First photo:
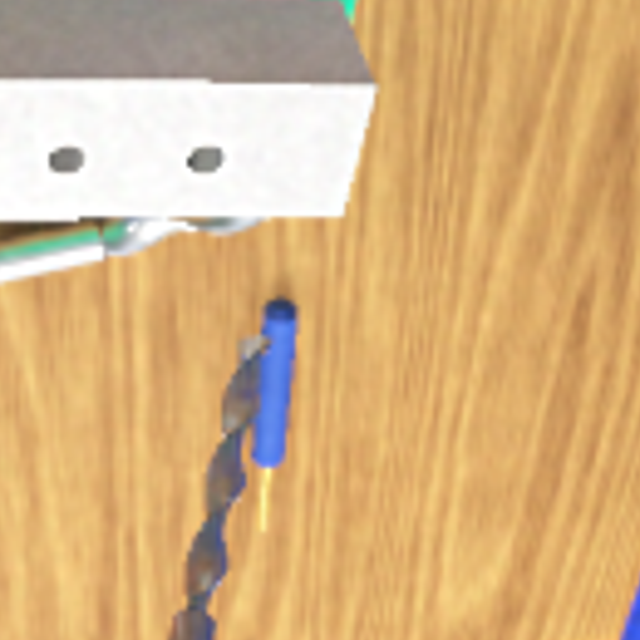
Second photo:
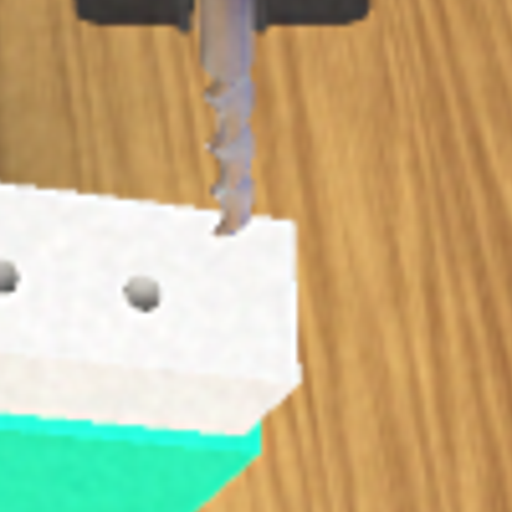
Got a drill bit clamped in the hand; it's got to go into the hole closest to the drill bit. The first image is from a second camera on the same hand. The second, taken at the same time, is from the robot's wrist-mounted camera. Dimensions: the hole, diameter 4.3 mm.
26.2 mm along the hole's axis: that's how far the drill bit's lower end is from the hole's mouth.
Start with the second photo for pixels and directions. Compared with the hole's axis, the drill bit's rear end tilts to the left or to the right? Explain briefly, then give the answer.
Leading end at (232, 225)
30 mm back along its center line: (228, 91)
If it were straight, that would be at (351, 75)
The difference has a component of 117.5 px to the left
At about 11.79 px/mm, that's 117.5 / 11.79 = 10.0 mm
Its rear end leans asin(10.0 / 30) = 19° that way, so its leading end points to the right
So: left

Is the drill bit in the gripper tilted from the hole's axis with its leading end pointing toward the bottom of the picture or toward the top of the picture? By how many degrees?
up, 5 degrees

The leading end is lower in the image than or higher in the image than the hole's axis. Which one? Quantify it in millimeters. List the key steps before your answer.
Leading end at (232, 225), hole at (143, 293)
Gap along the axis ≈ 26.2 mm
Pushed straight in, it lands at (153, 325)
Its miss has a component of 31.0 px toward the bottom of the picture
Scale that way ≈ 8.55 px/mm
Offset = 31.0 / 8.55 = 3.6 mm
So: lower, 3.6 mm
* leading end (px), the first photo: (255, 342)
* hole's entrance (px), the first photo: (206, 159)
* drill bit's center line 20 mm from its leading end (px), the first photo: (223, 487)
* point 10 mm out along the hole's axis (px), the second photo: (170, 256)
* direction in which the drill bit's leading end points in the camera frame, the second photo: [0.00, 0.29, 0.96]
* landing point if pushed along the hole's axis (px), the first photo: (211, 184)
